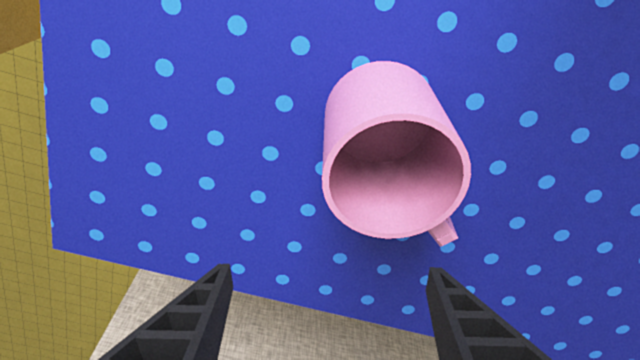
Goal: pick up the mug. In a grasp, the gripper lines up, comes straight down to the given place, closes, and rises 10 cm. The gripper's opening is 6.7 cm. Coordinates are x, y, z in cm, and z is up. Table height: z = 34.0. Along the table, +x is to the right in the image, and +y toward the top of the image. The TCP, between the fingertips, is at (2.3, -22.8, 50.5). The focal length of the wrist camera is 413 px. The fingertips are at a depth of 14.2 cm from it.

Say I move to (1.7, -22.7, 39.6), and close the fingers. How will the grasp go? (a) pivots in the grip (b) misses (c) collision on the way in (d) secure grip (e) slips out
d

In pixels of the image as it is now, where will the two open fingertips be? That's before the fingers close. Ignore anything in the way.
(260, 133) and (379, 134)

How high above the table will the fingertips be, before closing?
5.6 cm
